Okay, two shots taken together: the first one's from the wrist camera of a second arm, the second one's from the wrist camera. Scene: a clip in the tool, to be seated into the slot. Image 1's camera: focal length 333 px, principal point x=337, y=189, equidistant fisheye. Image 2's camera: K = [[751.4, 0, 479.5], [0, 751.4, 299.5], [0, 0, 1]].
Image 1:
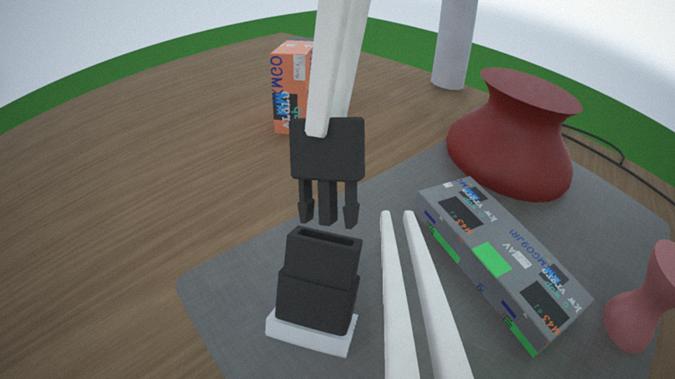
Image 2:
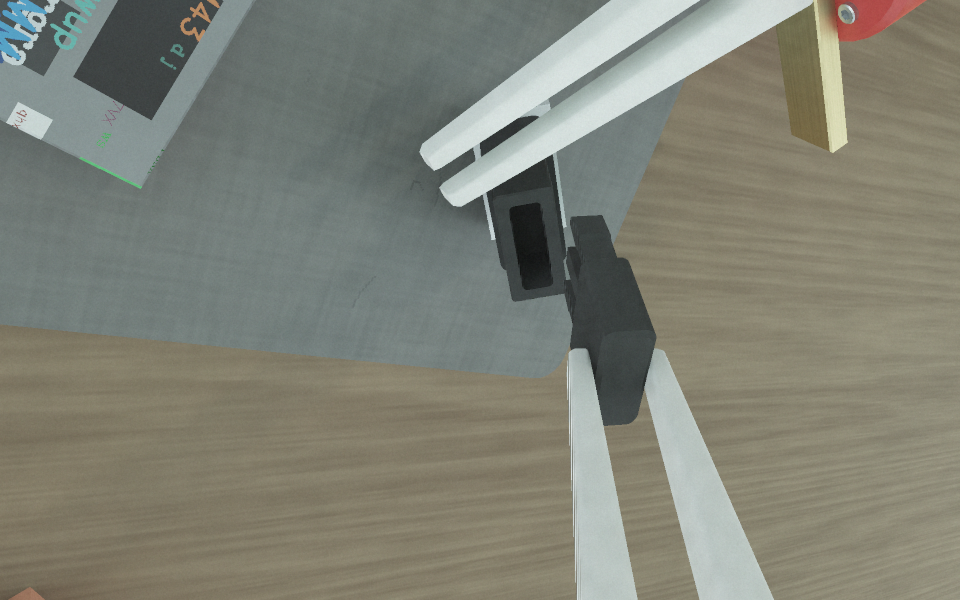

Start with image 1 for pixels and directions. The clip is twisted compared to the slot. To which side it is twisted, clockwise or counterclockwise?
Clockwise

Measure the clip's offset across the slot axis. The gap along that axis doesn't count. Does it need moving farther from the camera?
Yes.

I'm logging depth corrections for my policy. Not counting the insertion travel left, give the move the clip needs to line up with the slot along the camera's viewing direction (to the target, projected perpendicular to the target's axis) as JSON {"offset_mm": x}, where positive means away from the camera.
{"offset_mm": 11}

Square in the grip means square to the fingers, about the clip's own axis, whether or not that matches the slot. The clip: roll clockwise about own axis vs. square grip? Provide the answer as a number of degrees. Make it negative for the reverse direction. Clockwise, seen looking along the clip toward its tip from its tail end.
1

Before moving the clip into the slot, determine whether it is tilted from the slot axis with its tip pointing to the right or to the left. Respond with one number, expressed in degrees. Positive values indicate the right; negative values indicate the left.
10

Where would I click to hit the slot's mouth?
x=325, y=237

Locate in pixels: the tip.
x=328, y=223

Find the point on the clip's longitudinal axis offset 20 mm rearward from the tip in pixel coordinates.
x=327, y=171

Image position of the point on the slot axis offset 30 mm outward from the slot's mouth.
x=336, y=168

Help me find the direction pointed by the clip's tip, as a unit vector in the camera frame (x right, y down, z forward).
[0.02, 0.98, 0.22]

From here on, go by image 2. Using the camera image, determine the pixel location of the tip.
x=581, y=252

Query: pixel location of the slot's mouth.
x=531, y=247

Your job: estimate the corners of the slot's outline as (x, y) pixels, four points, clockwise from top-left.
x=507, y=207, x=541, y=201, x=554, y=285, x=523, y=290

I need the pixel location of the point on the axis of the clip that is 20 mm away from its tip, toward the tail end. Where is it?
x=600, y=312

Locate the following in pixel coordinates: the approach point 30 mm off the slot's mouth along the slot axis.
x=544, y=318

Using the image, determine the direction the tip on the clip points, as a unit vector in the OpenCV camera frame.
[-0.09, -0.68, 0.73]

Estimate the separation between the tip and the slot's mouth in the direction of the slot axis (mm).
10 mm

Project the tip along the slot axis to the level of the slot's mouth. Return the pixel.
x=575, y=231

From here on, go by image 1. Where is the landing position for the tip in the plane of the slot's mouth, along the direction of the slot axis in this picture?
x=324, y=247

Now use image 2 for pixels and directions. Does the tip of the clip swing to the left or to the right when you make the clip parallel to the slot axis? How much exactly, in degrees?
right, 1 deg

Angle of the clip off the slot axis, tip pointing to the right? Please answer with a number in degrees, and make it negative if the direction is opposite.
-1
